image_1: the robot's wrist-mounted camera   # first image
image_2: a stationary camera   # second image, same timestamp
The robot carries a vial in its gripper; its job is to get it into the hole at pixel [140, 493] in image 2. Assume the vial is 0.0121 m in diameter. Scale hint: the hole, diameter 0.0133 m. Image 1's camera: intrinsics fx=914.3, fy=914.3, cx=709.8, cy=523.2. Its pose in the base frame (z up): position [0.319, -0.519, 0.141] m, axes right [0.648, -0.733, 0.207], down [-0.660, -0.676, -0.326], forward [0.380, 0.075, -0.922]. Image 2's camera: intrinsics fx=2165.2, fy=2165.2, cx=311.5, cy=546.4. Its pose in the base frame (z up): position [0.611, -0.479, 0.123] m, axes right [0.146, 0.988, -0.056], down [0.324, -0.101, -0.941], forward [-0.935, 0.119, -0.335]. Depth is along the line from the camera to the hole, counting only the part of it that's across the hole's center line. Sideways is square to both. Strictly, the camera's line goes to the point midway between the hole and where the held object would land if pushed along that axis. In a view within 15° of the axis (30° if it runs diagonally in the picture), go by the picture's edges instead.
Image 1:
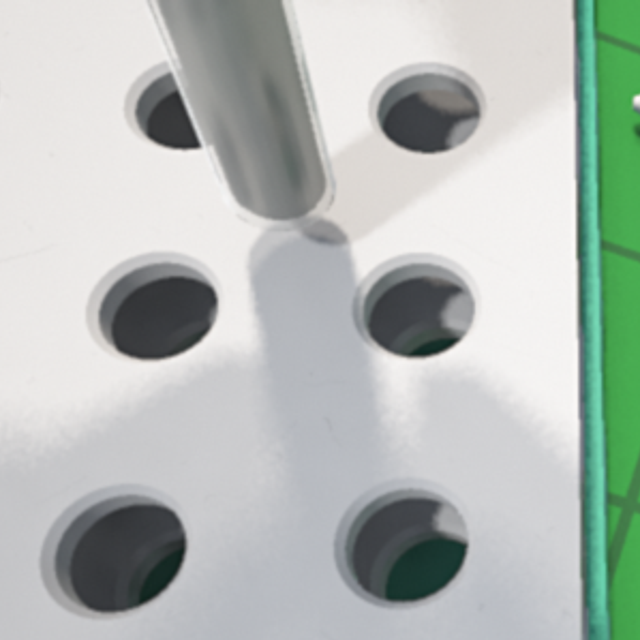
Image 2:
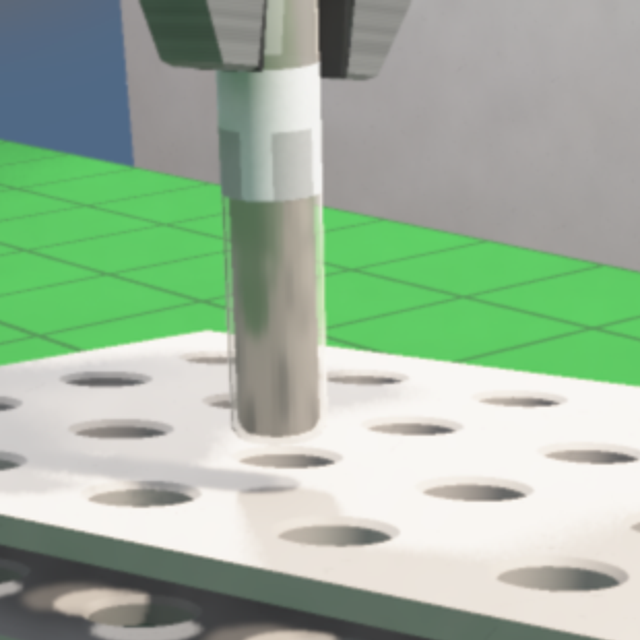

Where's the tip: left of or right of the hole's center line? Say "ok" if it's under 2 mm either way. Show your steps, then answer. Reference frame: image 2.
Tip at (279, 431), hole at (140, 493)
Gap along the axis ≈ 7.1 mm
Pushed straight in, it lands at (278, 487)
Its miss has a component of 137.7 px right
Scale that way ≈ 8.02 px/mm
Offset = 137.7 / 8.02 = 17.2 mm
Final answer: Right
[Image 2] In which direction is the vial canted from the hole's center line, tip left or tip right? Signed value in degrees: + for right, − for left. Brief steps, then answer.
Tip at (279, 431)
30 mm back along its center line: (271, 194)
If it were straight, that would be at (282, 189)
The difference has a component of 11.6 px left
At about 8.26 px/mm, that's 11.6 / 8.26 = 1.4 mm
Its rear end leans asin(1.4 / 30) = 3° that way, so its tip points right
Final answer: 3
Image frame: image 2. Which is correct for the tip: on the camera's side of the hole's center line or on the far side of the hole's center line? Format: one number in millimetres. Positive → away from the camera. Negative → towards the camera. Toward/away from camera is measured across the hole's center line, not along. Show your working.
Image 2: tip at (279, 431), hole at (140, 493)
Image 1: tip at (281, 192), hole at (417, 305)
Let g be the gap along the axis, d the offset away from image 2's camera, and s the offset to the right in image 2
s ≈ 17.2 mm
In image 2 it looks 7.7 mm out along the axis: 0.98 g + 0.22 d - 0.01 s = 7.7
In image 1 it looks -9.7 mm across the axis (right is positive): -0.95 d - 0.33 s = -9.7
Solving: g = 7.1 mm, d = 4.2 mm
Final answer: 4.2
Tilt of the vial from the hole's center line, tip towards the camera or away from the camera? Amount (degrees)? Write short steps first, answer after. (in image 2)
If it were straight, the vial would be seen about 79° from end-on
It's seen about 72° from end-on
Its rear end leans 79 - 72 = 7° towards the camera, so its tip points away from the camera
Final answer: Away, 7 degrees
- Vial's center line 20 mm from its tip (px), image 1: (235, 46)
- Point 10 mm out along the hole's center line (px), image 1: (398, 255)
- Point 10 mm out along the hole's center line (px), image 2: (140, 414)
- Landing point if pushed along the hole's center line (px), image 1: (301, 230)
